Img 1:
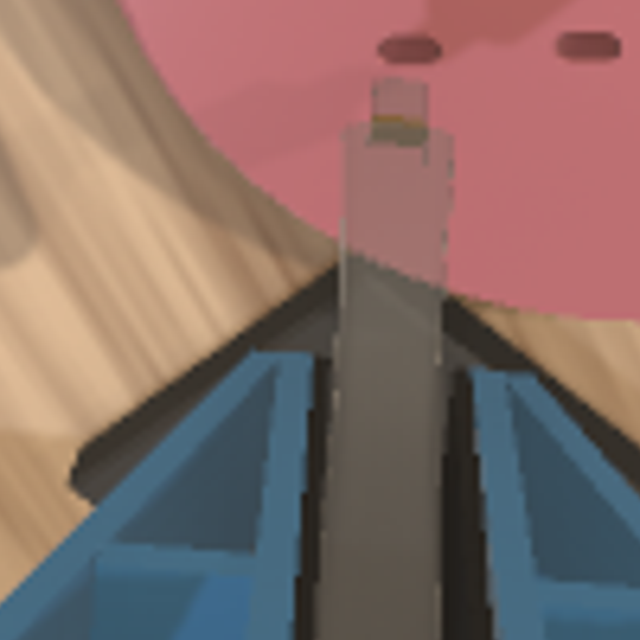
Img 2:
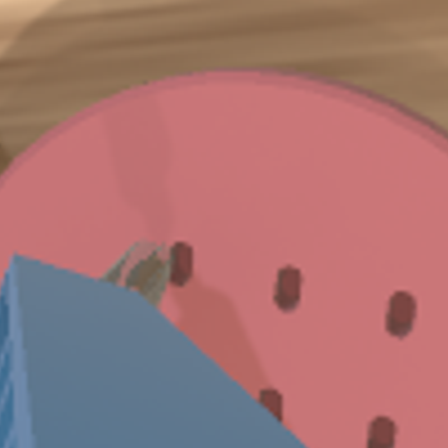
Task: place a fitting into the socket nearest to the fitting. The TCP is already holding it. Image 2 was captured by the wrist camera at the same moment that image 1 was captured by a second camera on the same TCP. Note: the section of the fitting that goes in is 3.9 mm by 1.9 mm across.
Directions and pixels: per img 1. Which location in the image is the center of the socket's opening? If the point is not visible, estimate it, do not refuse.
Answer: (409, 51)
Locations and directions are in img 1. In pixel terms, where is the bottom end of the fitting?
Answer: (401, 88)
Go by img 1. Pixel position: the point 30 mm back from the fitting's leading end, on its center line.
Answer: (383, 450)
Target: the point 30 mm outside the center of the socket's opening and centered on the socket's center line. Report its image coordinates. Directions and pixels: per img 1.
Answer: (341, 374)
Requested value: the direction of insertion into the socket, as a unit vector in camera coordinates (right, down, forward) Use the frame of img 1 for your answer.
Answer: [0.14, -0.52, 0.84]
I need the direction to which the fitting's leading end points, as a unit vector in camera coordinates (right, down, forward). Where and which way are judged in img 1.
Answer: [0.04, -0.58, 0.82]
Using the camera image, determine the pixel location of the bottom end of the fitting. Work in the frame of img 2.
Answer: (162, 262)
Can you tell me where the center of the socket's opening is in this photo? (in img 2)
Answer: (180, 264)
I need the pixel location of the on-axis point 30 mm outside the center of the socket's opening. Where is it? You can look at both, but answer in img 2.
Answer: (102, 340)
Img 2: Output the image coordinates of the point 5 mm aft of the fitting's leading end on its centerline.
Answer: (146, 276)
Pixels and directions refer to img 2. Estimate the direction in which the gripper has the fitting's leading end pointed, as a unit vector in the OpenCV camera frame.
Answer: [0.39, -0.06, 0.92]
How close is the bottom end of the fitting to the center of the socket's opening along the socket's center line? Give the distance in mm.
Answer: 2.3 mm
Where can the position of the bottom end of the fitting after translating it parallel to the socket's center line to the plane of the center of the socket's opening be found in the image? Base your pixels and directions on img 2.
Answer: (167, 257)
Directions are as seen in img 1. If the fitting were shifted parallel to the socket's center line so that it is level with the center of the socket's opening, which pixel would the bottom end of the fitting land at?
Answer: (405, 66)
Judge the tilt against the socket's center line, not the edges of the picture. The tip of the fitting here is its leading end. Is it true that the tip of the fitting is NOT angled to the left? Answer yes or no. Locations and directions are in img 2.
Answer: yes
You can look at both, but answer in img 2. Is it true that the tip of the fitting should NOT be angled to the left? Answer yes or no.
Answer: no
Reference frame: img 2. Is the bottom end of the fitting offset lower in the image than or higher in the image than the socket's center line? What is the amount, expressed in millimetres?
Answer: higher, 0.6 mm
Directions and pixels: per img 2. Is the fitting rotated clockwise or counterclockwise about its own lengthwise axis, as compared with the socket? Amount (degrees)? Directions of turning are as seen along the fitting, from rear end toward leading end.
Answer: Can't tell exactly from this view: probably between 31.0° clockwise and 3.0° clockwise. I'd look again from closer, or from another side.
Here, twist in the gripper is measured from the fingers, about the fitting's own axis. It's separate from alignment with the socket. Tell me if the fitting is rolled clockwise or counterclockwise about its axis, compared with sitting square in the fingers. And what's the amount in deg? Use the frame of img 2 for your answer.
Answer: Can't tell exactly from this view: somewhere between 5.0° clockwise and 23.0° counterclockwise. I'd look again from closer, or from another side.
